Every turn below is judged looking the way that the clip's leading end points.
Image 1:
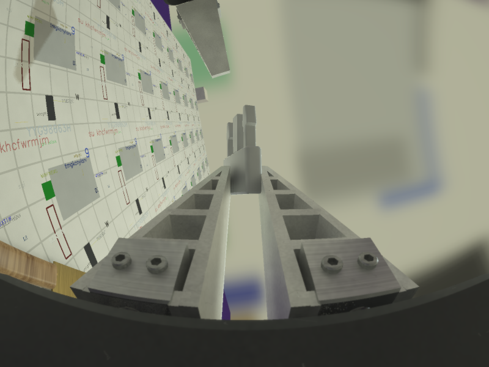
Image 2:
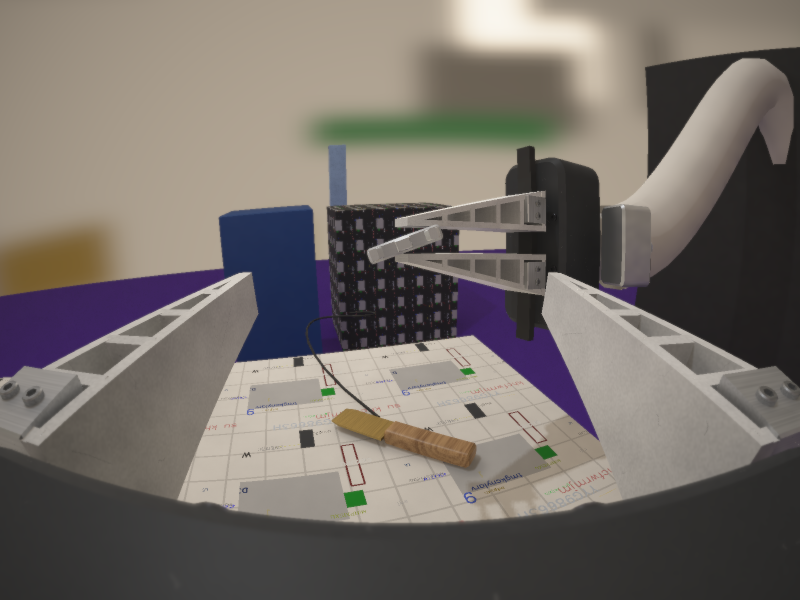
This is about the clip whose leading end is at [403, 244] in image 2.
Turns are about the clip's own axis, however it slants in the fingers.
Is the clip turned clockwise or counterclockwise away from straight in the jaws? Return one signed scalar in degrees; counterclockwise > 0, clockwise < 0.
-20
